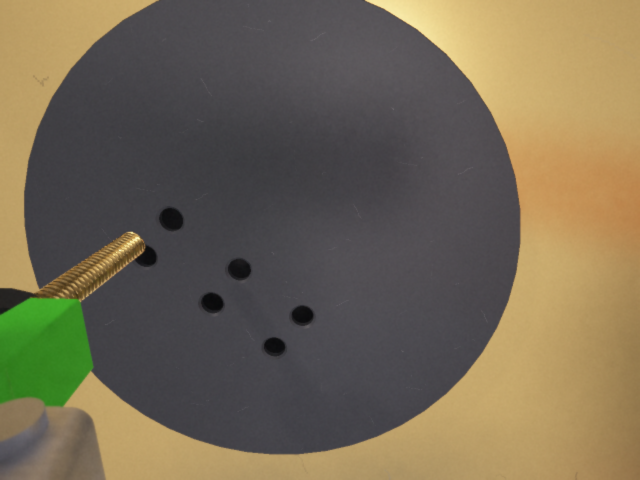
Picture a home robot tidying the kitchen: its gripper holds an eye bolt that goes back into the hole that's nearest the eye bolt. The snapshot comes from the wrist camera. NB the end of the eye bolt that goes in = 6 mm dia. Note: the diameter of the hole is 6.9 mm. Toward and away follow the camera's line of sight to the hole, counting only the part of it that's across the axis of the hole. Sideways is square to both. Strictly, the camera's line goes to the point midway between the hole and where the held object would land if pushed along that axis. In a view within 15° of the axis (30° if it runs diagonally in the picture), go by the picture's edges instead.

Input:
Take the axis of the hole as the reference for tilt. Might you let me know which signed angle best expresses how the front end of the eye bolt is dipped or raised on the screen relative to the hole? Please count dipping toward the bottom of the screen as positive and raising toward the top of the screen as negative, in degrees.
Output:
-4°
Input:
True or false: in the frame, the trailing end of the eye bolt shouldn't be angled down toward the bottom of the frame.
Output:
True
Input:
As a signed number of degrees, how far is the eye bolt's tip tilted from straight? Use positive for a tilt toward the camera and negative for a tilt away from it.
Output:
+12°
